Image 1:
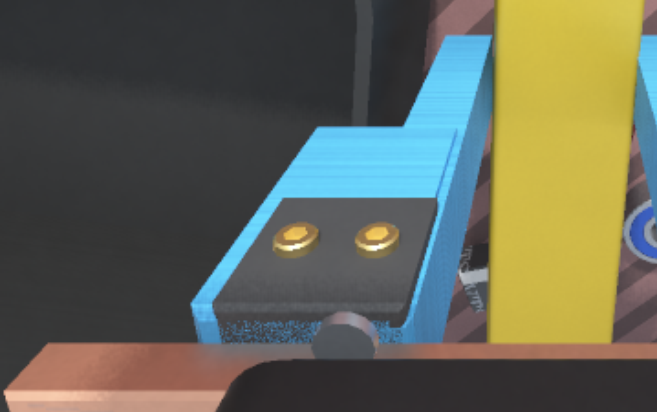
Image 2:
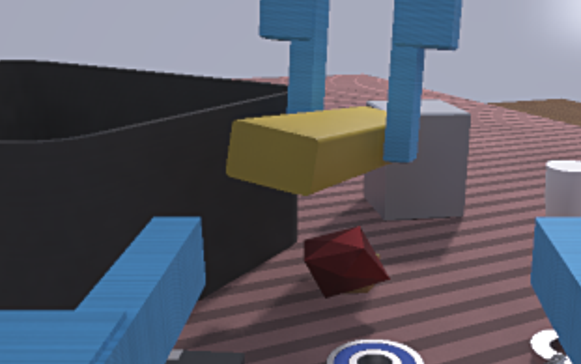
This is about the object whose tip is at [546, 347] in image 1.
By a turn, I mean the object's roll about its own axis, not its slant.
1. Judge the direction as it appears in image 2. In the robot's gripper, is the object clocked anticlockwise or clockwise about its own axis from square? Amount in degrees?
Clockwise, 7 degrees
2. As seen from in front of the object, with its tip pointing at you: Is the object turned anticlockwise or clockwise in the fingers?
Clockwise
